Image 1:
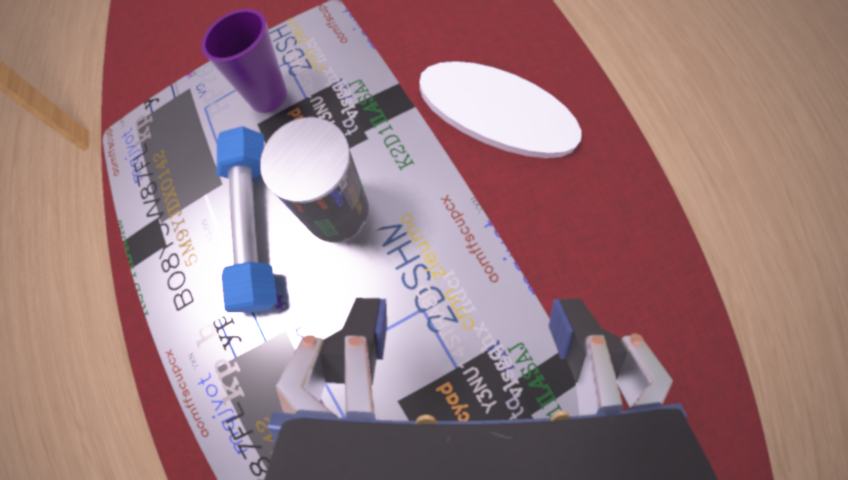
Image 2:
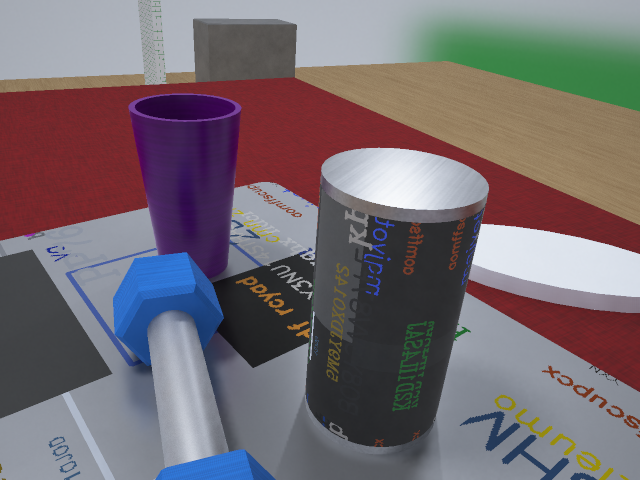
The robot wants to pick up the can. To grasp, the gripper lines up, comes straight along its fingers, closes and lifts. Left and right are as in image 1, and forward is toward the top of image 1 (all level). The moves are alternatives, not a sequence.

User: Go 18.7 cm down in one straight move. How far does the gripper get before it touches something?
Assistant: All the way

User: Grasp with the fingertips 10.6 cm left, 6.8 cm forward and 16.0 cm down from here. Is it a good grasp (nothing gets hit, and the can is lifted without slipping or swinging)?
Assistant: No

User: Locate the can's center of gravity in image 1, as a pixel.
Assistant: (322, 188)
